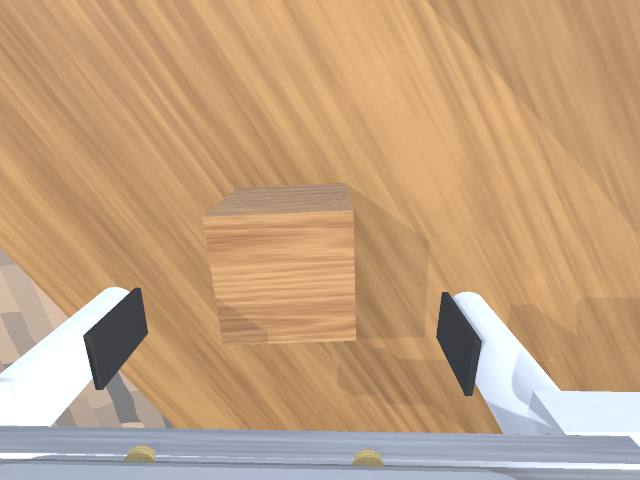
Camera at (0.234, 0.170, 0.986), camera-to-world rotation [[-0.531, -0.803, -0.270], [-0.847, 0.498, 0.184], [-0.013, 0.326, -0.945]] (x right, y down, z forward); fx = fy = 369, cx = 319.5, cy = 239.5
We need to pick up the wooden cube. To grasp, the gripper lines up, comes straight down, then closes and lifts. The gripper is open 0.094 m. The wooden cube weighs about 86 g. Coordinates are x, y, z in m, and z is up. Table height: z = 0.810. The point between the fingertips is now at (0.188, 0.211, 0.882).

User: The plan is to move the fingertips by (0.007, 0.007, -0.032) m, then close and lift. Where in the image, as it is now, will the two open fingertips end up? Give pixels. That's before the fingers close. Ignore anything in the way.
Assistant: (157, 266) and (391, 269)

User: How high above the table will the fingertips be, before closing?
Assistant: 0.040 m

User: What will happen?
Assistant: It's held firmly, and lifts cleanly.

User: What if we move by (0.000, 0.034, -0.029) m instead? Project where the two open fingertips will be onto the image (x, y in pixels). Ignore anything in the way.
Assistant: (115, 312) and (343, 315)

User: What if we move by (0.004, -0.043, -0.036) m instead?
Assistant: (265, 204) and (507, 207)

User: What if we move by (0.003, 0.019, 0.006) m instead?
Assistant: (84, 342) and (385, 347)

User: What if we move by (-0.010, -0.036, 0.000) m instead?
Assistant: (252, 280) and (556, 284)

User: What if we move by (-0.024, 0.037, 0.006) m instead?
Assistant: (101, 423) and (377, 428)

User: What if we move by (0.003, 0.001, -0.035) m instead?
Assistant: (177, 262) and (407, 265)

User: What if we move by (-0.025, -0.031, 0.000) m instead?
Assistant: (269, 325) and (560, 329)

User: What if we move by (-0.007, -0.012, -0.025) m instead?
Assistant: (210, 277) and (455, 280)
